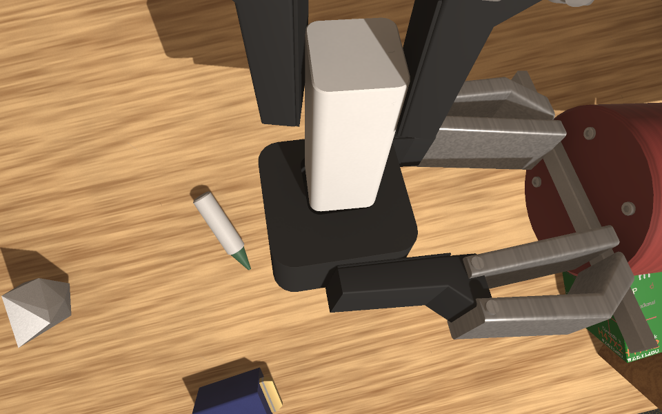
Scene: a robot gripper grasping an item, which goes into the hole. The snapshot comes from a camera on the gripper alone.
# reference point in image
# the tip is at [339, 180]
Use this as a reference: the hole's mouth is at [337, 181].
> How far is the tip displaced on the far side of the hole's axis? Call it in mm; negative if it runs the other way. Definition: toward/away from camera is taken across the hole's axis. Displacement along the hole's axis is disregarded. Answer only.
-1
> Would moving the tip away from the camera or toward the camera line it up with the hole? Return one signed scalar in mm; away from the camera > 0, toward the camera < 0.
1
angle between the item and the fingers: 0°
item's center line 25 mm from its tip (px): [345, 137]
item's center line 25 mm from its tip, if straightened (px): [346, 136]
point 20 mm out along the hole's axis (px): [342, 148]
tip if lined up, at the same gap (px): [338, 177]
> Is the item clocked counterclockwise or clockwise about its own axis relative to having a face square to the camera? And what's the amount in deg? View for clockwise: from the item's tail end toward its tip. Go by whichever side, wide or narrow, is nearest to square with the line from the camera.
14° counterclockwise
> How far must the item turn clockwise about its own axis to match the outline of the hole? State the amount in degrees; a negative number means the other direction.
-3
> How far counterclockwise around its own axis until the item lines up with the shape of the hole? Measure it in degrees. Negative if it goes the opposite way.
3
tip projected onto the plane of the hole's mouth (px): [338, 184]
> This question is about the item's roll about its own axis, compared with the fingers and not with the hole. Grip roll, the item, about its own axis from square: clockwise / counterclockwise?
counterclockwise
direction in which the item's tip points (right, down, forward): [-0.05, 0.44, 0.90]
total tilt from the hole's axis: 1°
